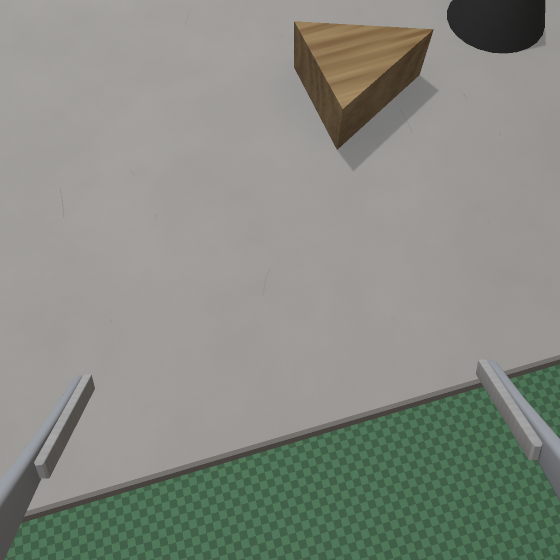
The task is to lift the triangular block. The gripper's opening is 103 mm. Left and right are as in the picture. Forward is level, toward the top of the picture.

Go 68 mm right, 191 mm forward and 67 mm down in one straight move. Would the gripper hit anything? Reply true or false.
false
